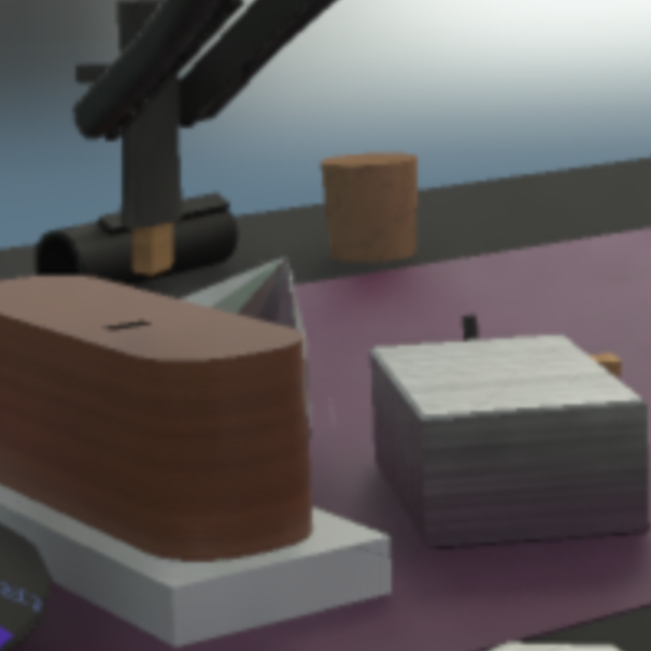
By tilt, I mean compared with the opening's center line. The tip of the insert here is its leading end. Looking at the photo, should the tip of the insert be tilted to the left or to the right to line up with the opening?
To the right.
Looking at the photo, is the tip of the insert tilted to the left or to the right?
To the left.
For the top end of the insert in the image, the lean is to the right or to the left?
right
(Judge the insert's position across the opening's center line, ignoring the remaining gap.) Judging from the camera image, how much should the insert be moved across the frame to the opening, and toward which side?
3.9 mm toward the left
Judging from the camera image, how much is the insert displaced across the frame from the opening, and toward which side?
3.9 mm toward the right
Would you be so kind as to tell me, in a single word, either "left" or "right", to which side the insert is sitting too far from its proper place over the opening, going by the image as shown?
right
